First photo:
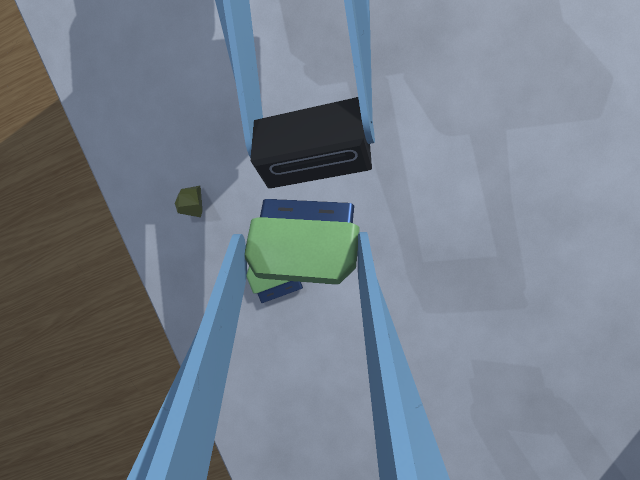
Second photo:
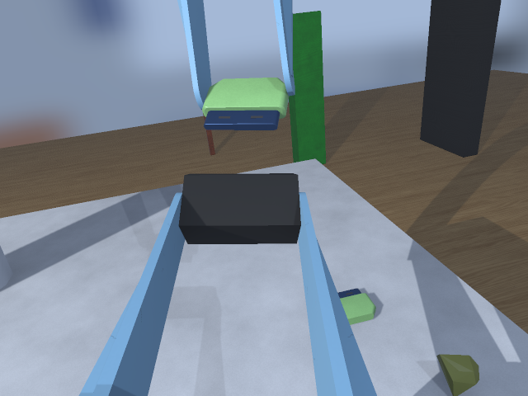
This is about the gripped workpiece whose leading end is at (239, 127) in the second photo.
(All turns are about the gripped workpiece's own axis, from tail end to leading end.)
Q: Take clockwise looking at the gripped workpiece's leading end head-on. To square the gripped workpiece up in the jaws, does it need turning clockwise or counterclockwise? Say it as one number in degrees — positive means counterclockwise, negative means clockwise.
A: 6
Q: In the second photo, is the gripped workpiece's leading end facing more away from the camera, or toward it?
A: toward
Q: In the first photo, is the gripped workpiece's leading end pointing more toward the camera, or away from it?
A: away
